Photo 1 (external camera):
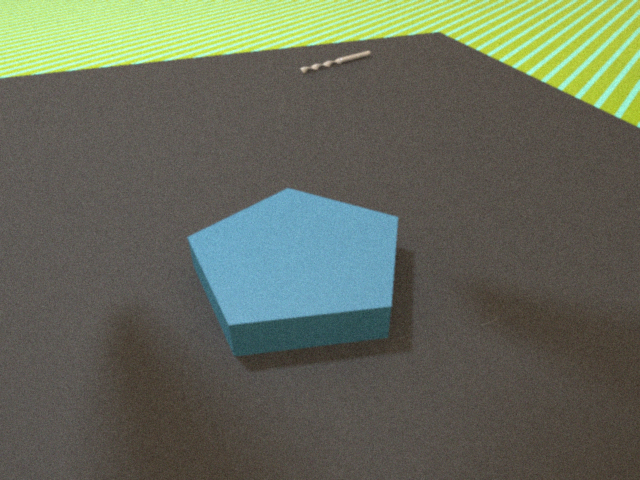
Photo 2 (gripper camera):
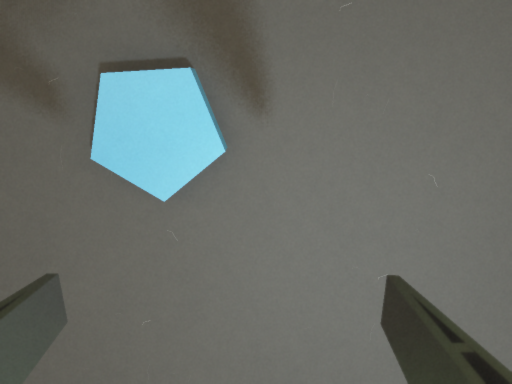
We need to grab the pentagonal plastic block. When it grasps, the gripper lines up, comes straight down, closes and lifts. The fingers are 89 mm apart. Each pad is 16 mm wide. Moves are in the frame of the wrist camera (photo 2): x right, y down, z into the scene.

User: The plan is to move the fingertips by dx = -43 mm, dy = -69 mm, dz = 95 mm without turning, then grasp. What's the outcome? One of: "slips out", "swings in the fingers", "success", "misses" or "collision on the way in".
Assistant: success

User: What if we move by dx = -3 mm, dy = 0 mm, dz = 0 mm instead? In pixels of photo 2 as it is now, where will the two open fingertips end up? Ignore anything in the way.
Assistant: (53, 298) and (373, 300)
